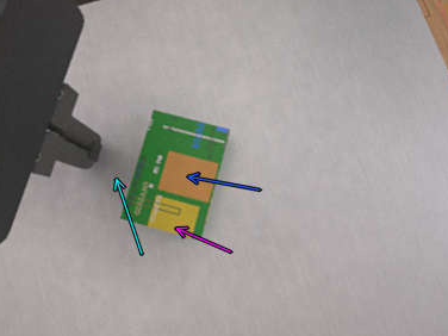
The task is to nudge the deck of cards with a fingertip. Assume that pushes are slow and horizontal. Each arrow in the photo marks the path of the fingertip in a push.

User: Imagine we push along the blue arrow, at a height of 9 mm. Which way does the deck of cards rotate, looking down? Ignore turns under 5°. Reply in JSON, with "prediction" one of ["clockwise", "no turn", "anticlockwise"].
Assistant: {"prediction": "no turn"}

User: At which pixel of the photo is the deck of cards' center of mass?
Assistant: [177, 174]

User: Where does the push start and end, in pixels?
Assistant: From [260, 189] to [188, 176]
